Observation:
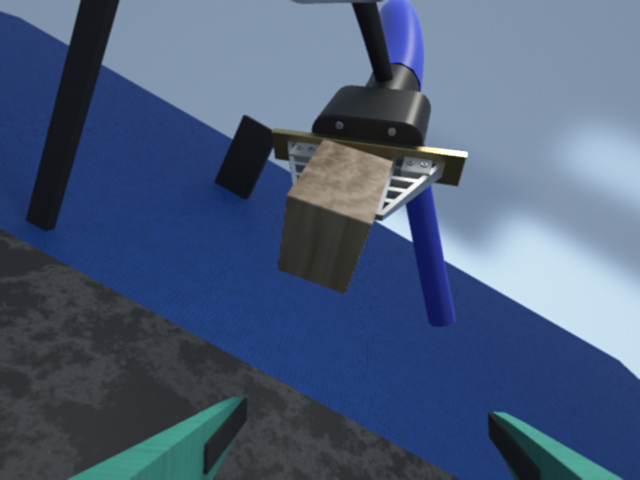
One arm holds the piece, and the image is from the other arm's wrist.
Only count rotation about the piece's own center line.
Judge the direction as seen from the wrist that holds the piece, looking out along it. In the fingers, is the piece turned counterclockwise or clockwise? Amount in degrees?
Counterclockwise, 11°
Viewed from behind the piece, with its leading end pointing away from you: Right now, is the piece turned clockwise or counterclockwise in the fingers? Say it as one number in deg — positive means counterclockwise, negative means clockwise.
+11
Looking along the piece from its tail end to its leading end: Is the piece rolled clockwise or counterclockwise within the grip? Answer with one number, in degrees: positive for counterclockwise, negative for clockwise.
+11
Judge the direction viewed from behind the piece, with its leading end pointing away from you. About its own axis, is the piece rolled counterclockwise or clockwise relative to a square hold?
Counterclockwise
